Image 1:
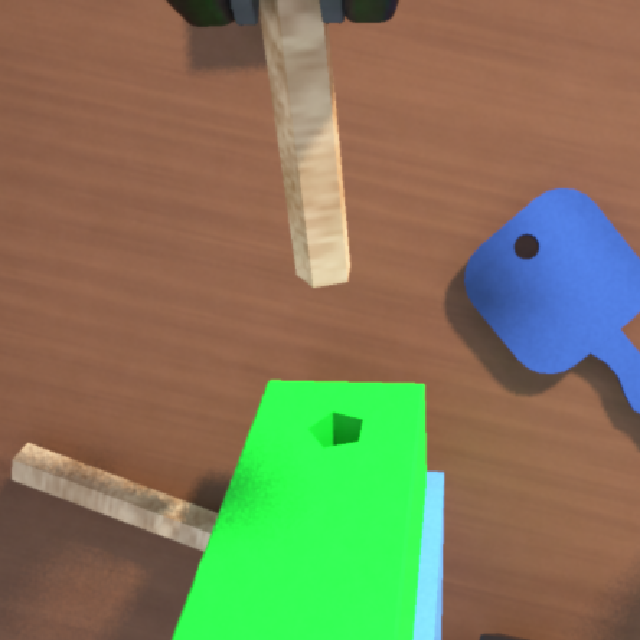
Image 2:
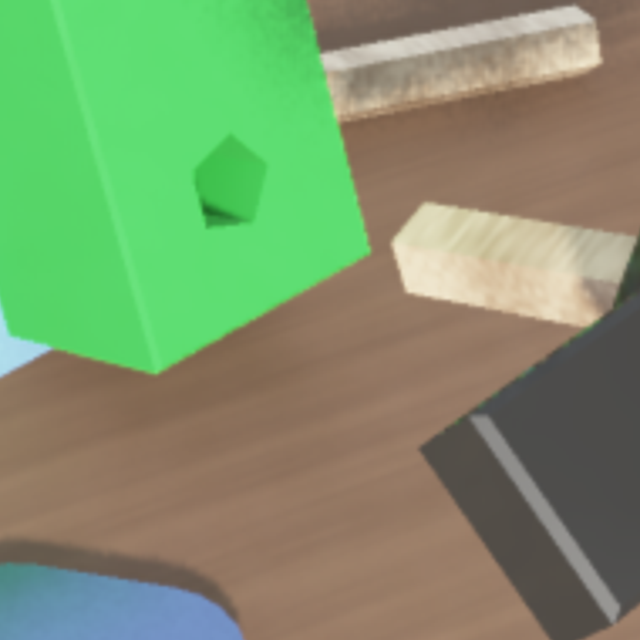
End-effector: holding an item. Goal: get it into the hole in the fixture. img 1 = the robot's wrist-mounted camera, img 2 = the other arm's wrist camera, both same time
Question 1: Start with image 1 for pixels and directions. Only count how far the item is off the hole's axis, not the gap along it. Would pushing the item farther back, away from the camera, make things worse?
Yes
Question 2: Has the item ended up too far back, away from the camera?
Yes
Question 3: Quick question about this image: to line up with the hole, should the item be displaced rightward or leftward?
It should be displaced leftward.
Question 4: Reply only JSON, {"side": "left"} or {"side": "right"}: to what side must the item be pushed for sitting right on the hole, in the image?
{"side": "left"}
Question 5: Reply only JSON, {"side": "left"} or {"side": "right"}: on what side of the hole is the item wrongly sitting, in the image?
{"side": "right"}
